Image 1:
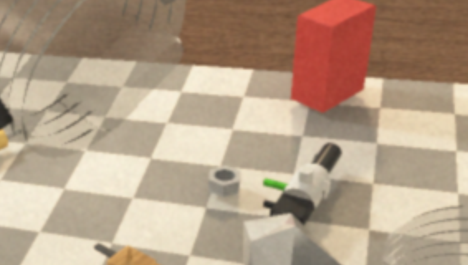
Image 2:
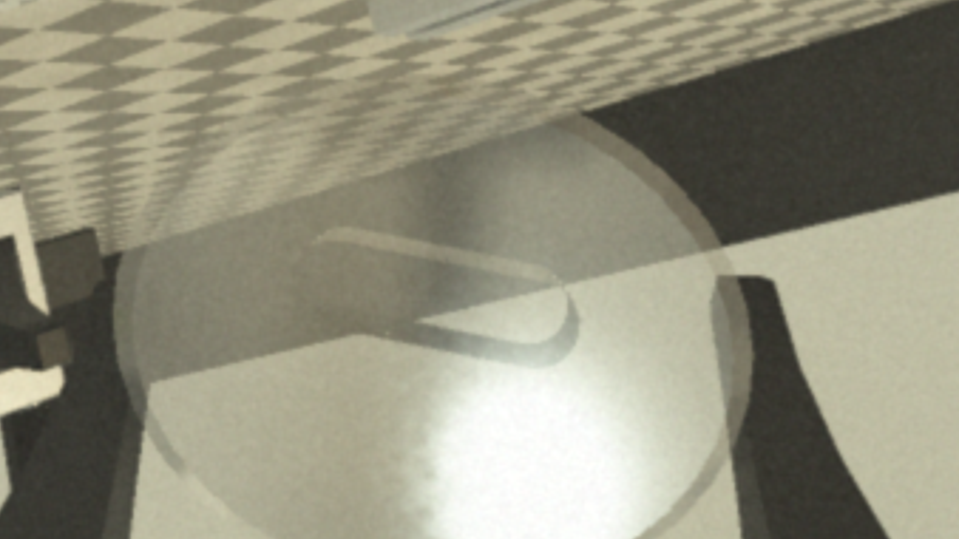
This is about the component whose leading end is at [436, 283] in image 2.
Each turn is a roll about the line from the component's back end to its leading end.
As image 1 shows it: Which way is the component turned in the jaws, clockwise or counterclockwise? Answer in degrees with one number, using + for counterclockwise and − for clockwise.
11.5
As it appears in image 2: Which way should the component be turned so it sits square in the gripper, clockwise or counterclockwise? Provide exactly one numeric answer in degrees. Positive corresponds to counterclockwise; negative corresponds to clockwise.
11.5
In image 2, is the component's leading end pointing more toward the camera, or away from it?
away
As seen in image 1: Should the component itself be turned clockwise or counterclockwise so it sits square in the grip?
clockwise
